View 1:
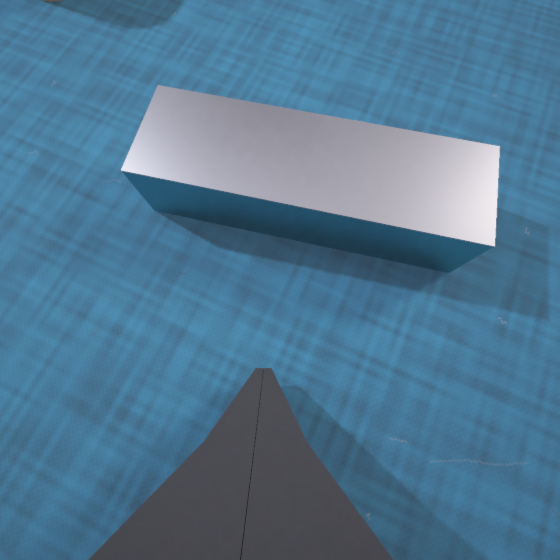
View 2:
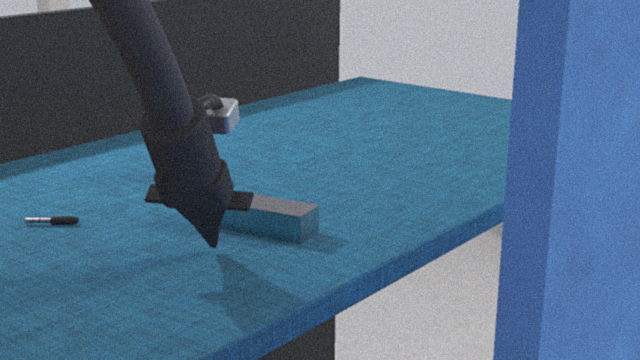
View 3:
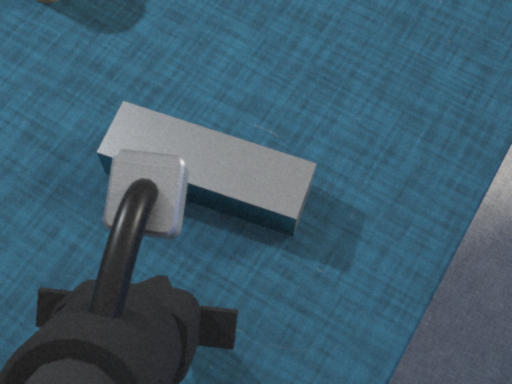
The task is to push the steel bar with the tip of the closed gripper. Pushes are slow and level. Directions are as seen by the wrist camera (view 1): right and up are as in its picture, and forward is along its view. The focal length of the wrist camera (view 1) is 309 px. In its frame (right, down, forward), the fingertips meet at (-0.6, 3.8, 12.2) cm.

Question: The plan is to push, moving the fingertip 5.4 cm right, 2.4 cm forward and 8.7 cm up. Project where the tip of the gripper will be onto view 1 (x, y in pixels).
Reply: (380, 175)

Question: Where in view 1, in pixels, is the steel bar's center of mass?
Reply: (307, 182)

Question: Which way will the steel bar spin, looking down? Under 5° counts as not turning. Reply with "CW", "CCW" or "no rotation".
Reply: CCW
